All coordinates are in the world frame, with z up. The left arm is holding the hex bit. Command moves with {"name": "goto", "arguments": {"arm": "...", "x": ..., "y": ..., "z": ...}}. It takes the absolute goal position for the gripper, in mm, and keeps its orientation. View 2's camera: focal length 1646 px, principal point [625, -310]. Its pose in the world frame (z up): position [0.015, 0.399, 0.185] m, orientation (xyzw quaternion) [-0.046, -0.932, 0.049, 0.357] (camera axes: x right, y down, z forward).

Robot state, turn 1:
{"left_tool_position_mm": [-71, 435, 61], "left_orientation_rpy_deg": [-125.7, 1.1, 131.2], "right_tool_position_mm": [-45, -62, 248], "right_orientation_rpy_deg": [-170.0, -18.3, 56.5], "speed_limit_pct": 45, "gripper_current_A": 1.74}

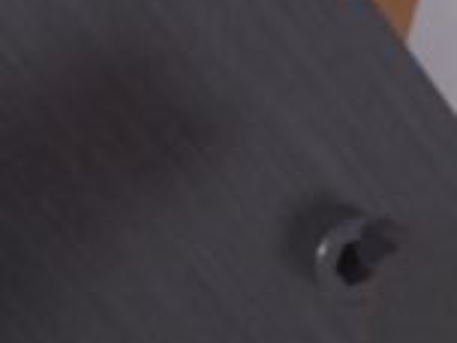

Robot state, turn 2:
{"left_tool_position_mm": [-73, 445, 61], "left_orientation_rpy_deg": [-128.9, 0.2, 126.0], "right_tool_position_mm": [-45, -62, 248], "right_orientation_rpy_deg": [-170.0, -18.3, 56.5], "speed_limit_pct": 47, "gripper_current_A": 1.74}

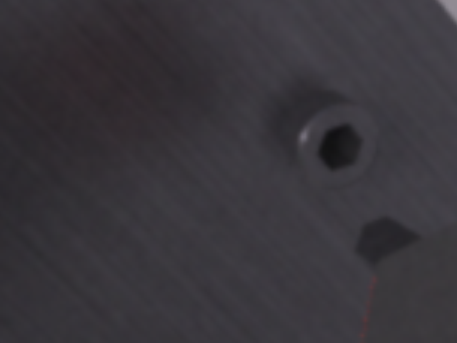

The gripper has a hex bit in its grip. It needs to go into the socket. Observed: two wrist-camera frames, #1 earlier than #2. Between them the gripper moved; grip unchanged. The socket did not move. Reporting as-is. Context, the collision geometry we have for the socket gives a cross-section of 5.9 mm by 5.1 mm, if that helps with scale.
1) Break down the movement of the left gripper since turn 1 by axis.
[-2, 10, 0]

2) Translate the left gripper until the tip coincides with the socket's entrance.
{"name": "goto", "arguments": {"arm": "left", "x": -82, "y": 439, "z": 41}}
